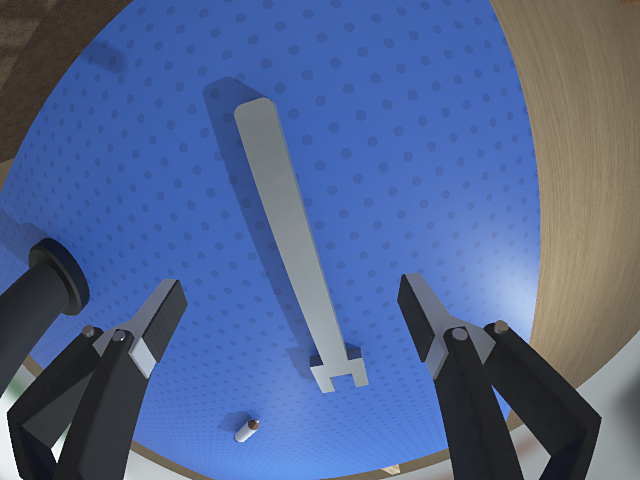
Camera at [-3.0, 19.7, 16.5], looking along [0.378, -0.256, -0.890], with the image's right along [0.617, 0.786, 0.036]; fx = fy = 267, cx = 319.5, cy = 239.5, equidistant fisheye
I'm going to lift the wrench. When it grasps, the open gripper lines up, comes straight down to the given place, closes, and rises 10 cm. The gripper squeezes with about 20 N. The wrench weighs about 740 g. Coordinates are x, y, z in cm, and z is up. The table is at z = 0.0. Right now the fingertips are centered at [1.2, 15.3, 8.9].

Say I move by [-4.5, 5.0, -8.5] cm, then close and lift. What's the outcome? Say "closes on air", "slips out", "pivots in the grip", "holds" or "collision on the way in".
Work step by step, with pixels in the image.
Open fingertips: [243, 108] and [384, 105]
Their height above the table: 0.4 cm
Way in: a finger hits the wrench at [238, 105].
Answer: collision on the way in

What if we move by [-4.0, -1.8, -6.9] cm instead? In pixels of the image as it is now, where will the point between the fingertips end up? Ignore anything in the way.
[226, 188]

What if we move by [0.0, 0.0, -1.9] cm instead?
[290, 264]

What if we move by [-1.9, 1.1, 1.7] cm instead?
[265, 268]

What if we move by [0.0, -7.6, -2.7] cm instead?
[195, 325]
